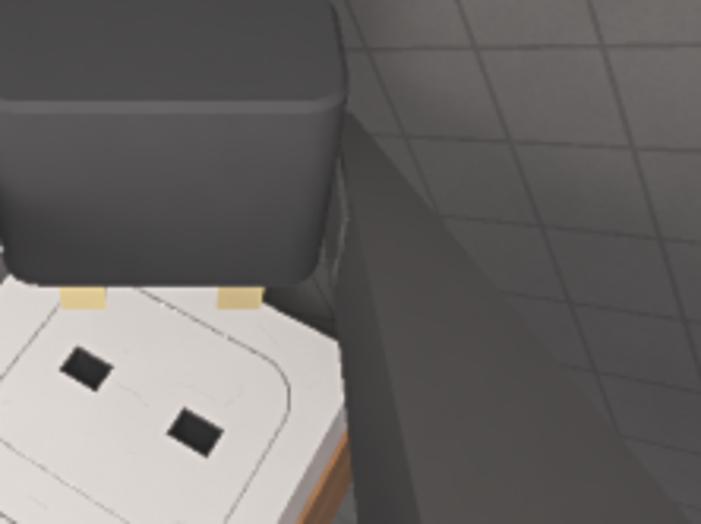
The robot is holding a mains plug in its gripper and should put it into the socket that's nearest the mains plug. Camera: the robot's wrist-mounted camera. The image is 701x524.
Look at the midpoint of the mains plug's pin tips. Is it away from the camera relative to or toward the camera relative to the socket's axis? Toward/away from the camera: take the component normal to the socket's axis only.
Toward
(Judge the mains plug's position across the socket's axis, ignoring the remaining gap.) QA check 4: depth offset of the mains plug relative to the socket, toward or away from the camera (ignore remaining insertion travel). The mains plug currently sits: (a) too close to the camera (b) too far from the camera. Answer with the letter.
a
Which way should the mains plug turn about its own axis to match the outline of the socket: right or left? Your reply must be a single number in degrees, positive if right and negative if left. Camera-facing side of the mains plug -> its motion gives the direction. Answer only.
-32
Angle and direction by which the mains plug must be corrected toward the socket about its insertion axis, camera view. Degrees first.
32° clockwise
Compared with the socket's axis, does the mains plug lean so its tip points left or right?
Left
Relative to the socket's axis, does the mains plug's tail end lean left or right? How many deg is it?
Right, 2 degrees
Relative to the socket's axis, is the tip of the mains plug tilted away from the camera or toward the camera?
Toward
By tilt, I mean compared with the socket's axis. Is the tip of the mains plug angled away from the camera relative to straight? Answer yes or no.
no
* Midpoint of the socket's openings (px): (139, 399)
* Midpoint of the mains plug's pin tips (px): (161, 299)
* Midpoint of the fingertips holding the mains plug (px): (161, 142)
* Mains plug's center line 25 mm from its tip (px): (161, 187)
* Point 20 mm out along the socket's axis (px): (133, 341)
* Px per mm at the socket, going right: 5.9
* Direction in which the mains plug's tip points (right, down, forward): [0.00, 0.71, 0.71]
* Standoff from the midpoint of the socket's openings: 35.1 mm
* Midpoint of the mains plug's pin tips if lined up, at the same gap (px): (127, 289)
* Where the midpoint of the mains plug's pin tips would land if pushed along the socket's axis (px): (168, 408)
